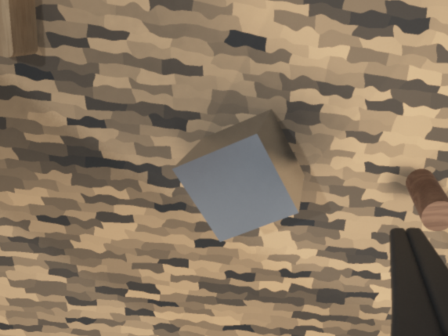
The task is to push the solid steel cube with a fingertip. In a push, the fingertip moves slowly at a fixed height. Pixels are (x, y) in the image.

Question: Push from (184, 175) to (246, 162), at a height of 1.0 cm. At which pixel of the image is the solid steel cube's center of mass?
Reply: (247, 172)

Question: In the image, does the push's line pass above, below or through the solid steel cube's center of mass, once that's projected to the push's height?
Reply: Through it

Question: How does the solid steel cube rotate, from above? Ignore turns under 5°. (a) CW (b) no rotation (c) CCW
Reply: b
